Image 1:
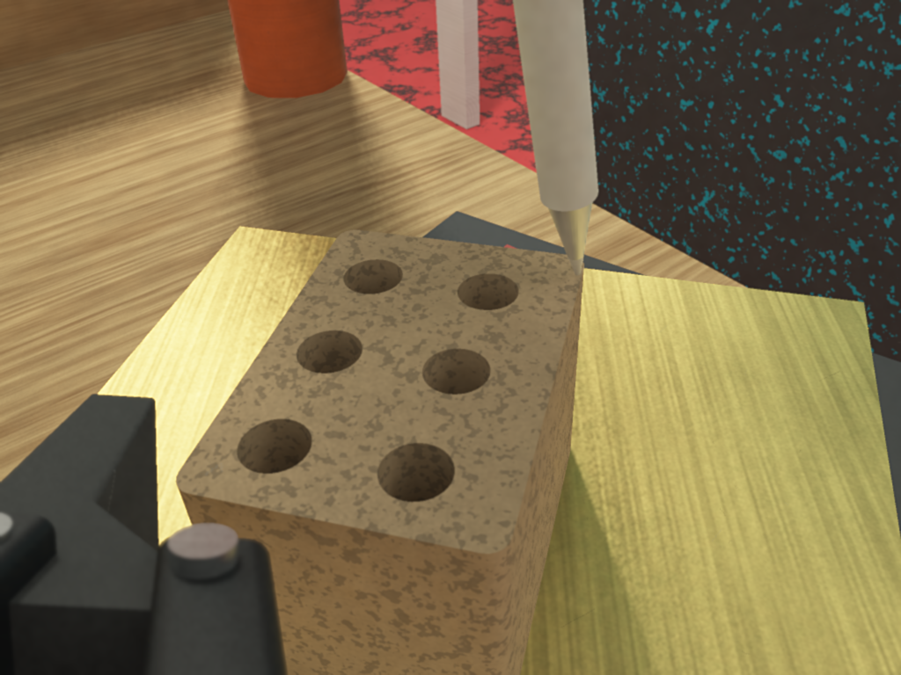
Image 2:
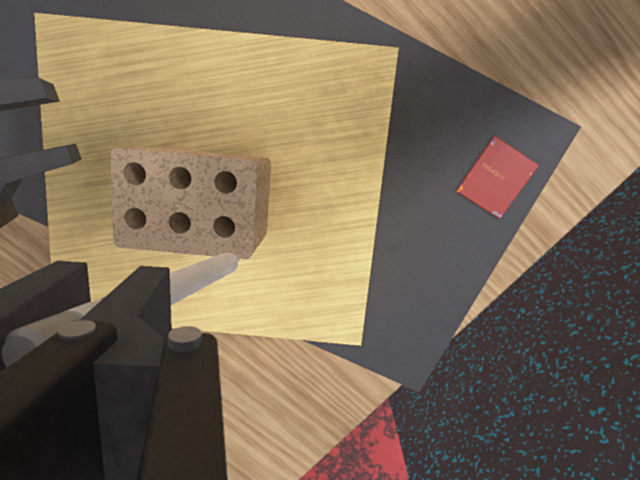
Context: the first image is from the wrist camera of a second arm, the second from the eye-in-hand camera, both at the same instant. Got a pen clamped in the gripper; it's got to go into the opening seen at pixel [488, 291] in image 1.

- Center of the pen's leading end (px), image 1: (577, 273)
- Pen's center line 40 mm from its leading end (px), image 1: (552, 39)
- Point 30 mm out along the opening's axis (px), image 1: (485, 115)
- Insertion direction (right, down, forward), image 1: [0.04, 0.77, 0.64]
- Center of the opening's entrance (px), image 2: (224, 226)
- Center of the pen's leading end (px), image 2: (239, 257)
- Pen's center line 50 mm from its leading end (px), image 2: (191, 279)
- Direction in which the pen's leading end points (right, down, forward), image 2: [0.11, -0.10, 0.99]
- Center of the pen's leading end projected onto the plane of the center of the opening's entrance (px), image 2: (239, 257)
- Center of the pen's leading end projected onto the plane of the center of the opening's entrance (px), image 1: (577, 274)
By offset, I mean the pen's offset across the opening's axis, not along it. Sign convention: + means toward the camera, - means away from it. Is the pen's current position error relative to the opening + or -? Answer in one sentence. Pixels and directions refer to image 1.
The error is -.
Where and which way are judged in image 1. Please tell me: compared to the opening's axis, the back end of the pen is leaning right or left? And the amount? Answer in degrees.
Left, 8 deg
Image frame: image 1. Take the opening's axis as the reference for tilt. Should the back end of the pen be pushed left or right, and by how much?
Right, 8°
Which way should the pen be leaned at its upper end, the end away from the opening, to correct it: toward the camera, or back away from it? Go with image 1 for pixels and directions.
Back away from it
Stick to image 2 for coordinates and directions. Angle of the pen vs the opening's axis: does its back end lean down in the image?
No
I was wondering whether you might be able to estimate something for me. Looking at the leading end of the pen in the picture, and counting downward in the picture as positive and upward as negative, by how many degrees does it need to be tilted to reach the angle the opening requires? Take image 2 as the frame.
-8°
